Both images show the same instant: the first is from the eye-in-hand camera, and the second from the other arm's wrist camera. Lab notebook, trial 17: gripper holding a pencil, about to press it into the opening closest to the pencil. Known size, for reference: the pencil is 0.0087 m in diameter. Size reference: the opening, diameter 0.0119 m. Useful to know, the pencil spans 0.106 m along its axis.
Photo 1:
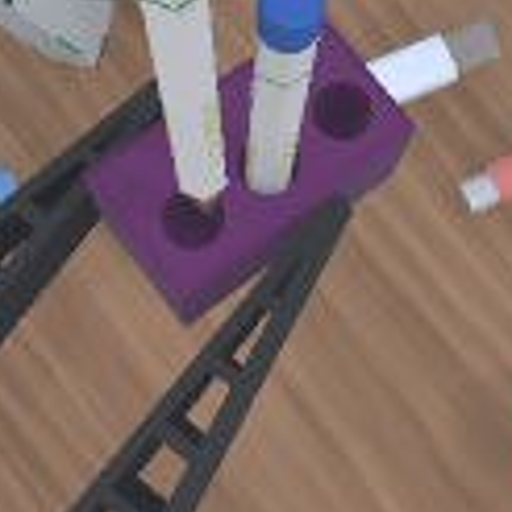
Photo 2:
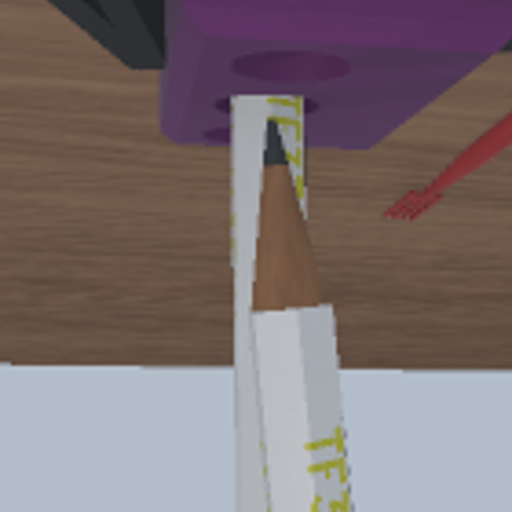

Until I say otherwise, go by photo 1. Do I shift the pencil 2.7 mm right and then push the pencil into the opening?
Not yet. That move goes the wrong way. Swing the pencil's rear end 2.2 degrees right and 4.4 degrees down in the image, pivoting on its leading end. Move the pencil 2.7 mm left. Then slide it straight in.
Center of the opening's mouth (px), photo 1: (193, 218)
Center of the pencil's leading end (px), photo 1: (207, 212)
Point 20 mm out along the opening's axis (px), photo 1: (190, 189)
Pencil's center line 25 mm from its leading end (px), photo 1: (200, 162)
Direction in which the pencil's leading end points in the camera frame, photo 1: [-0.03, 0.31, 0.95]
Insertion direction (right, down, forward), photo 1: [-0.06, 0.24, 0.97]
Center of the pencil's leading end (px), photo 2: (271, 119)
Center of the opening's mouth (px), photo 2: (291, 67)
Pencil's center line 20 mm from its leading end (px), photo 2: (291, 324)
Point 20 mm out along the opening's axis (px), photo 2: (294, 275)
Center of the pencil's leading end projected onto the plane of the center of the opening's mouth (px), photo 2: (270, 72)
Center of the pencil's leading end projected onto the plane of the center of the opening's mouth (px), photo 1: (207, 218)
